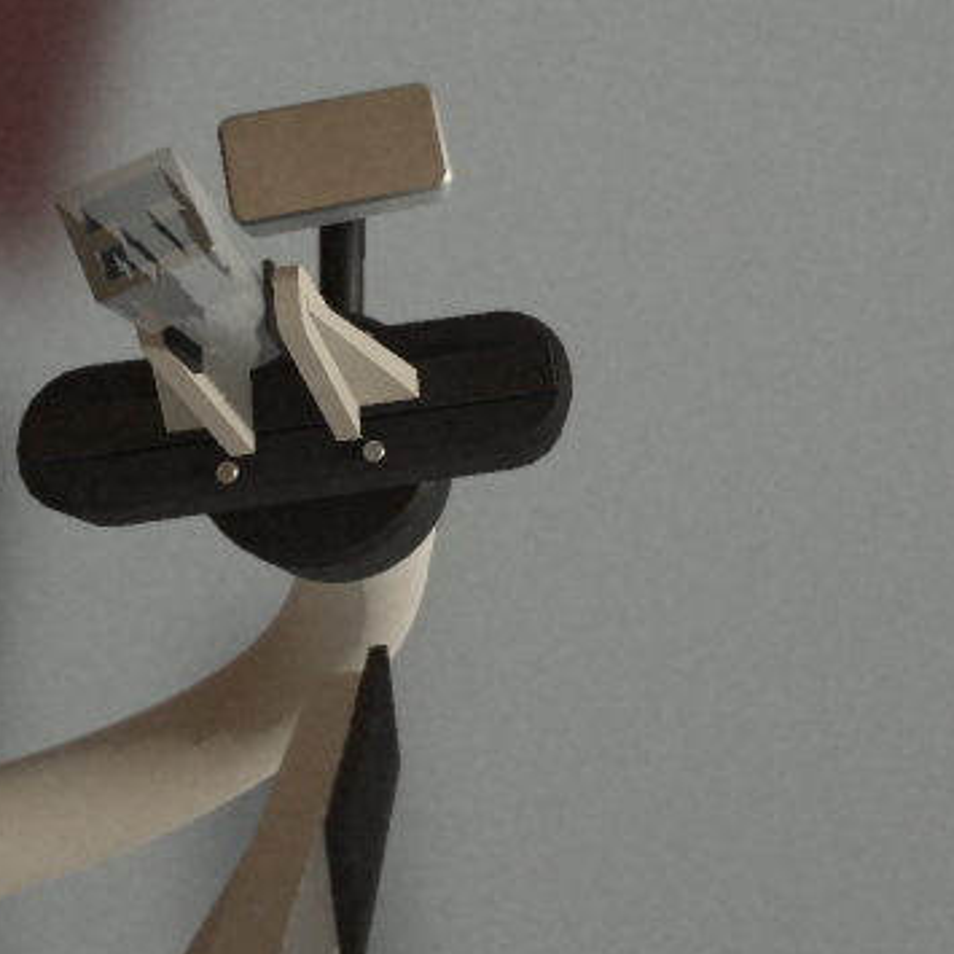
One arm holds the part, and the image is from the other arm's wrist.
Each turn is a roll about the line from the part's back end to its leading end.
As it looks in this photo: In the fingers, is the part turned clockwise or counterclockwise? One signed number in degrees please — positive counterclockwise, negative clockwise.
19
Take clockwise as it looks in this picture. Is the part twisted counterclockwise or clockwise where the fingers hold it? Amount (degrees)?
counterclockwise, 19 degrees
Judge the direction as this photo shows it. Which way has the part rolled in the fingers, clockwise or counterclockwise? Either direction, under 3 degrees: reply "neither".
counterclockwise
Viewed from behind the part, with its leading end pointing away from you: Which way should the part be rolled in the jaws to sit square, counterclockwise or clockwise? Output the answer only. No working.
counterclockwise
